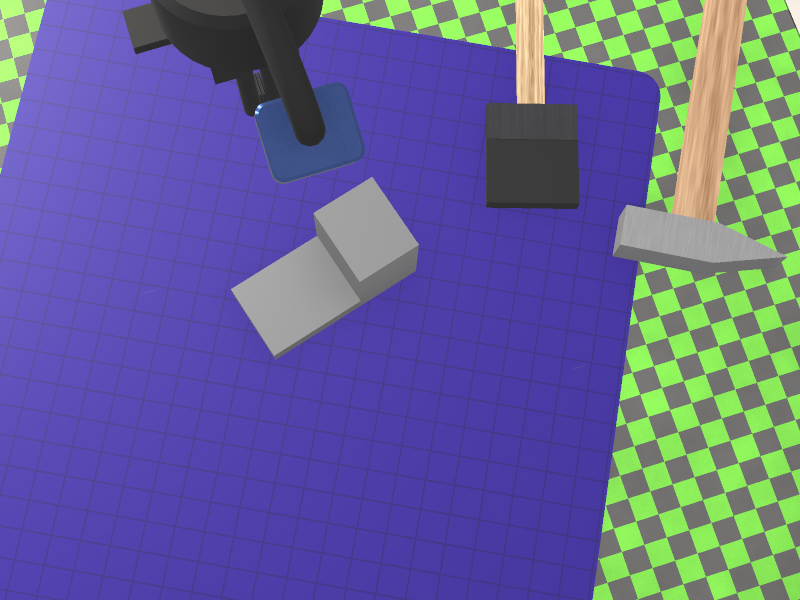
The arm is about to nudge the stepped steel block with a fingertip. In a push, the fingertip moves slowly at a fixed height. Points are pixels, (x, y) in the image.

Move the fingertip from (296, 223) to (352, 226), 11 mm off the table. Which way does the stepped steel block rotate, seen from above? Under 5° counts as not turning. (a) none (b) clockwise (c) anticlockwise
b
